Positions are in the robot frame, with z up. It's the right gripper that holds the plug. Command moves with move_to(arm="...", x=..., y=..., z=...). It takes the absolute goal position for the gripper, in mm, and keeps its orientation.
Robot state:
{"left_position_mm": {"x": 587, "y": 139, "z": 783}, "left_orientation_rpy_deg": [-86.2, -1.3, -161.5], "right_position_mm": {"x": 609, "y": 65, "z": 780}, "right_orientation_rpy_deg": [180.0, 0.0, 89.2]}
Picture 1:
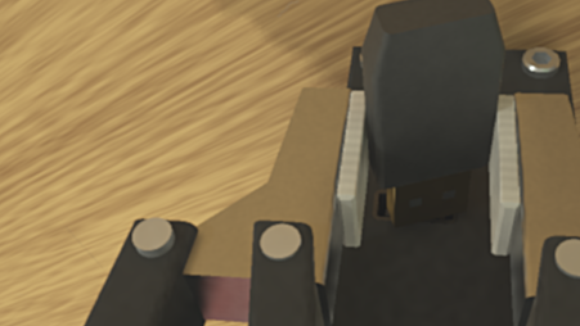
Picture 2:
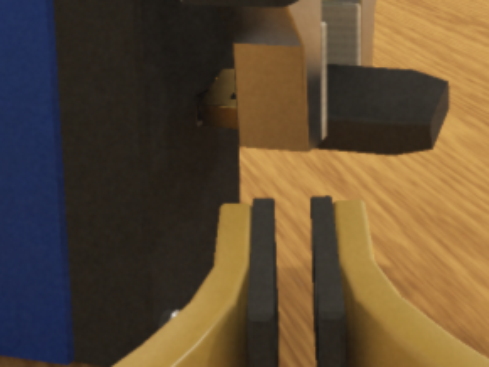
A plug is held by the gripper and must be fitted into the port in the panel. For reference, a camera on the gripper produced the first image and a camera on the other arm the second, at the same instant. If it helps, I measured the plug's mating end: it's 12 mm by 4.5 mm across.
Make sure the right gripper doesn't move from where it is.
move_to(arm="right", x=609, y=65, z=780)
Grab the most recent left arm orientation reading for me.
[-86.2, -1.3, -161.5]
